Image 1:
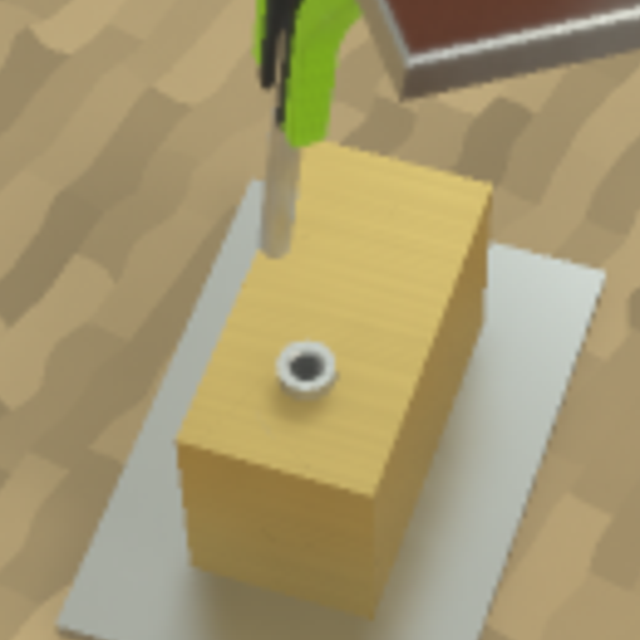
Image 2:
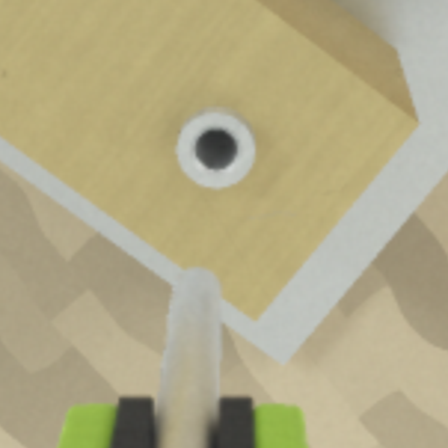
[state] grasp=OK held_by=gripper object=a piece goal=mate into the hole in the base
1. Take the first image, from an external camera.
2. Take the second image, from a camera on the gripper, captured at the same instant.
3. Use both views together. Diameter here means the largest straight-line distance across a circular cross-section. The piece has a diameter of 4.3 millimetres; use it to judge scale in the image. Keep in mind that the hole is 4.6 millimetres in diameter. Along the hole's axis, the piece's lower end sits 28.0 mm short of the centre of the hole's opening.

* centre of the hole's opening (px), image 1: (306, 365)
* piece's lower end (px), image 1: (273, 255)
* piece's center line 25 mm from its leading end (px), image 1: (286, 139)
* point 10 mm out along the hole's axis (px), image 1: (304, 325)
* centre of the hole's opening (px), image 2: (215, 150)
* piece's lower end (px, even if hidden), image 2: (197, 283)
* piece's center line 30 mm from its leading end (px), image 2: (187, 410)
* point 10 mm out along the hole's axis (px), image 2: (210, 179)
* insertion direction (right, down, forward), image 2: [0.04, -0.24, 0.97]
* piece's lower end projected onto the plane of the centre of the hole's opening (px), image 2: (214, 185)
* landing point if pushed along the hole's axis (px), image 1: (279, 371)

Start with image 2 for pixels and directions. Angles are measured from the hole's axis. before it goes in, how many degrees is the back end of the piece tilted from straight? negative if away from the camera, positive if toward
+5°

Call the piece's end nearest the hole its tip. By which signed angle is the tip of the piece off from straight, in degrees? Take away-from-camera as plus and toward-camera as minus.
+5°

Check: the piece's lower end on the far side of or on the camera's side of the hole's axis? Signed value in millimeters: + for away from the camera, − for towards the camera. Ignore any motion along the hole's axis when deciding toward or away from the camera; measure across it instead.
3.8

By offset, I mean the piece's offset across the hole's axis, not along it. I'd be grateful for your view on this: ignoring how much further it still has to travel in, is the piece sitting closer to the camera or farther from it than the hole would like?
farther

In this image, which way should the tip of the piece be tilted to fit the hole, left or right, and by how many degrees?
Right, 2 degrees

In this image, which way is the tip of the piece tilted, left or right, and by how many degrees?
Left, 2 degrees

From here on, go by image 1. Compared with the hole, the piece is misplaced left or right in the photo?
Left

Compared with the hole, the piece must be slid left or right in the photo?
Right
